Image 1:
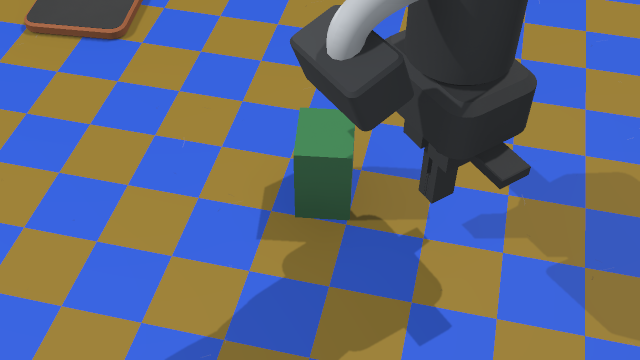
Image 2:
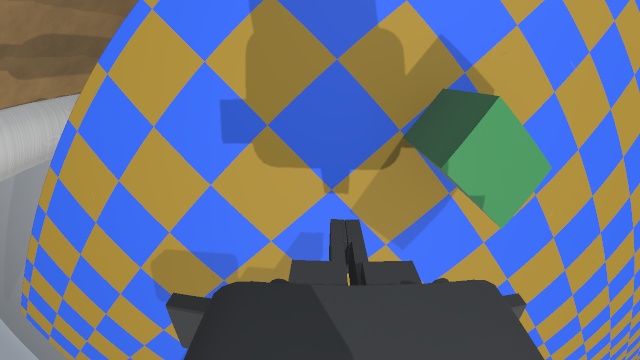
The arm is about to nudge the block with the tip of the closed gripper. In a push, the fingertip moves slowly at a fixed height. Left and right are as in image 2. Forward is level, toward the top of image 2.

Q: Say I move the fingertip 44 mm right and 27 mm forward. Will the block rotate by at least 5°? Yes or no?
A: No
